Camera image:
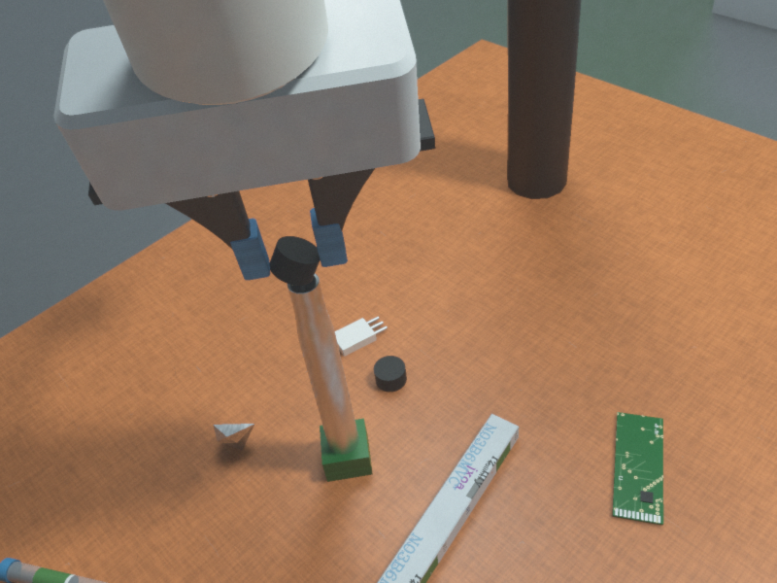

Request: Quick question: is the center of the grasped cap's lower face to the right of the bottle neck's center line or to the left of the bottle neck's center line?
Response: Left

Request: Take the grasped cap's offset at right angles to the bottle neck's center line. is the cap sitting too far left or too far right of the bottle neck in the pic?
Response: too far left

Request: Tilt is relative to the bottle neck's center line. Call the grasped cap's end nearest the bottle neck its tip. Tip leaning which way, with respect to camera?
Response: Toward the camera.

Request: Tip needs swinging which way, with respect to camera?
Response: Away from the camera.

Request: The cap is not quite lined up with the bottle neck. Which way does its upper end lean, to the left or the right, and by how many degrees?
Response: To the right, 29°

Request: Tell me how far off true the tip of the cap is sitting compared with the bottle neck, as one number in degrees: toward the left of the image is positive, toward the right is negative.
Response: 29°

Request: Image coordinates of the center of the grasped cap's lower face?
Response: (290,271)

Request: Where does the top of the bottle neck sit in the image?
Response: (303,281)

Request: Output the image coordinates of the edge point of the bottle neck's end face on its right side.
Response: (318,277)

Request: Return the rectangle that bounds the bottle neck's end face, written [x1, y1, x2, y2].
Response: [287, 270, 319, 293]

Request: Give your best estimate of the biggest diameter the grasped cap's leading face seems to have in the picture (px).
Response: 46 px

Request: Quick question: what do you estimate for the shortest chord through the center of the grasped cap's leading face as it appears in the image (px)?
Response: 25 px

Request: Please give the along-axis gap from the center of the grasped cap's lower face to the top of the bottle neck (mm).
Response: 6.7 mm
